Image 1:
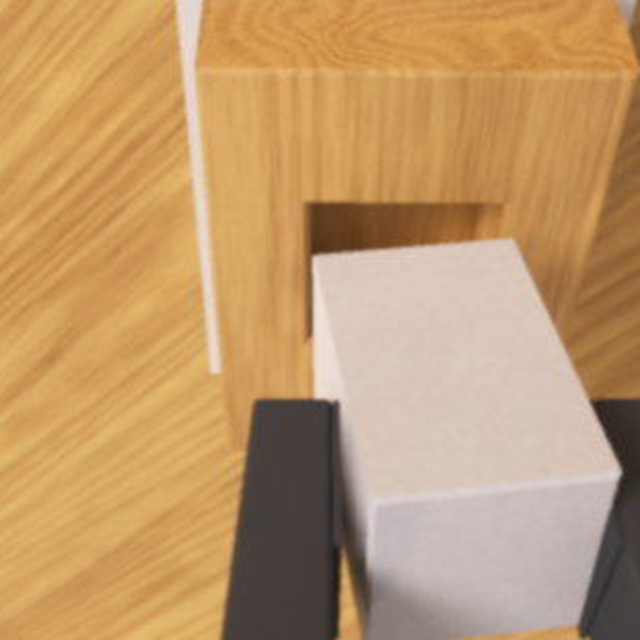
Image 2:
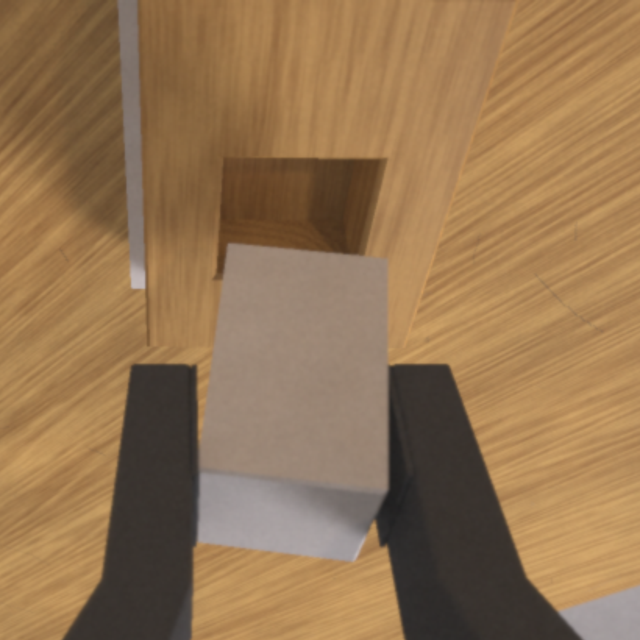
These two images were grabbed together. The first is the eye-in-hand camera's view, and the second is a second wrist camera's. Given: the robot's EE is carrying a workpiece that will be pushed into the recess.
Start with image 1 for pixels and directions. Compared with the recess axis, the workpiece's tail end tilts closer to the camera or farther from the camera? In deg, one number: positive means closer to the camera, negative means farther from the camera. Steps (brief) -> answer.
If it were straight, the workpiece would be seen about 46° from end-on
It's seen about 41° from end-on
Its tail end leans 46 - 41 = 5° closer to the camera, so its leading end points farther from the camera
Answer: 5

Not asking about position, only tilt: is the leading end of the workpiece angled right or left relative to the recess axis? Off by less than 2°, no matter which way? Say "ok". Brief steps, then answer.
Leading end at [407, 324]
30 mm back along its center line: [471, 528]
If it were straight, that would be at [425, 552]
The difference has a component of 48.0 px right
At about 10.8 px/mm, that's 48.0 / 10.8 = 4.4 mm
Its tail end leans asin(4.4 / 30) = 8° that way, so its leading end points left
Answer: left

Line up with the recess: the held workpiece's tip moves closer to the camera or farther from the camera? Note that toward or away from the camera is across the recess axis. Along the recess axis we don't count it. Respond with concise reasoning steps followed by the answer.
Image 1: leading end at [407, 324], recess at [401, 279]
Image 2: leading end at [298, 298], recess at [293, 223]
Let g be the gap along the axis, d the offset away from image 1's camera, and s the offset to the right in image 1
s ≈ 0.4 mm
In image 1 it looks 5.0 mm out along the axis: 0.69 g + 0.73 d = 5.0
In image 2 it looks 10.7 mm out along the axis: 0.65 g - 0.76 d - 0.07 s = 10.7
Solving: g = 11.6 mm, d = -4.2 mm
Answer: farther
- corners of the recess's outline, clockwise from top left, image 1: [311, 207], [504, 208], [480, 342], [309, 341]
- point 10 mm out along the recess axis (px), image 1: [405, 339]
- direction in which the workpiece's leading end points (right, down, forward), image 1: [-0.14, -0.68, 0.72]
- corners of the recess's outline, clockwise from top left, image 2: [223, 160], [381, 162], [354, 277], [216, 276]
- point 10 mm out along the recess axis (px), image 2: [299, 268]
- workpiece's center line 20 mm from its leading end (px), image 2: [289, 416]
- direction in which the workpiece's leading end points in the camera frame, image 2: [0.14, -0.83, 0.55]
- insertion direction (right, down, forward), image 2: [0.00, -0.77, 0.64]
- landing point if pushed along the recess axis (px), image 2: [291, 244]
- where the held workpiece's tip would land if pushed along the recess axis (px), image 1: [402, 253]

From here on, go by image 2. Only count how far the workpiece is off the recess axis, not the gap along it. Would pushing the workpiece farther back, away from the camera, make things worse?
Yes

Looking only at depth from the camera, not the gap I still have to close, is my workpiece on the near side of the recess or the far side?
It's on the far side.
